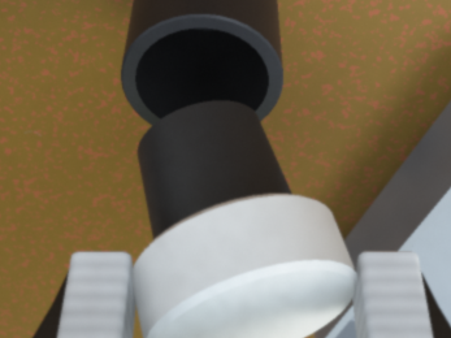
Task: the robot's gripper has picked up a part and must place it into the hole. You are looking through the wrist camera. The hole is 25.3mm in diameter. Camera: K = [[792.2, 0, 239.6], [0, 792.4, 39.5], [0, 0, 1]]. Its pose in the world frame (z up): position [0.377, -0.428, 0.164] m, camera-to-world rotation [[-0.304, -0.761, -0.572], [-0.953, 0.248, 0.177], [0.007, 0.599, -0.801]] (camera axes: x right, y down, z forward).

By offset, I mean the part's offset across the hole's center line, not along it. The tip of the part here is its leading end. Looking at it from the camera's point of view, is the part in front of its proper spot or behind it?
behind
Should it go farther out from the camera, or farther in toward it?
Farther in toward the camera, 5.3 mm.
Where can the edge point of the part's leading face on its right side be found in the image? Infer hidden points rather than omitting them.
[259, 127]
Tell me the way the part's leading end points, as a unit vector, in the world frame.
[0.29, 0.20, -0.94]
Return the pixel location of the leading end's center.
[199, 140]
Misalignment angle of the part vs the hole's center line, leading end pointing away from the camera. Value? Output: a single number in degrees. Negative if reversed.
-12
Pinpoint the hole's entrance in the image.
[202, 82]
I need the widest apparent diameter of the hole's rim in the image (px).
133 px
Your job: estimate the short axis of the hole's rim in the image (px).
102 px
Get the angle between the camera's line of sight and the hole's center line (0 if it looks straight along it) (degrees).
40°
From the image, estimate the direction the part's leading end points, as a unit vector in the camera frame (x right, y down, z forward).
[-0.28, -0.73, 0.62]
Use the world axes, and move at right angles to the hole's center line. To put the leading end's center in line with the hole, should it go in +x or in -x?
+x
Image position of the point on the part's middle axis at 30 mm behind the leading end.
[247, 292]
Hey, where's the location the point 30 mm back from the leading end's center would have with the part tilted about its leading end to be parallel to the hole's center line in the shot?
[193, 277]
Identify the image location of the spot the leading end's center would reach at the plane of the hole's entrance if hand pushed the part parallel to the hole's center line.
[201, 103]
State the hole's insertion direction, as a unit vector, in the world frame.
[0.00, 0.00, -1.00]
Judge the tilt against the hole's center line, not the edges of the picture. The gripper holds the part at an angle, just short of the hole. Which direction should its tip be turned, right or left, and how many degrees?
Right, 17 degrees
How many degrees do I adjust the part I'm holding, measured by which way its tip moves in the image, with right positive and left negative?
17°
